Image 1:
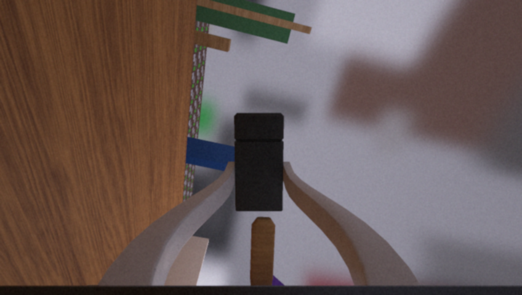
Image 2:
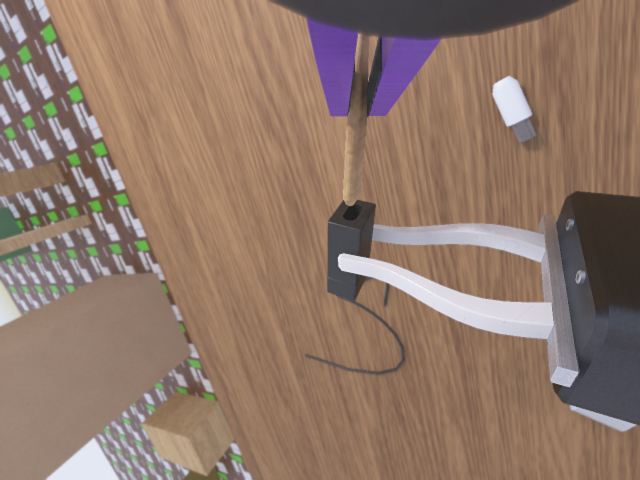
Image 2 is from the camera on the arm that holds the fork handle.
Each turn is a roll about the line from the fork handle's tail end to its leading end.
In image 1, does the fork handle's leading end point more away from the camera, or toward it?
toward

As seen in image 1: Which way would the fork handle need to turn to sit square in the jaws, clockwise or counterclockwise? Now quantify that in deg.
clockwise, 22°
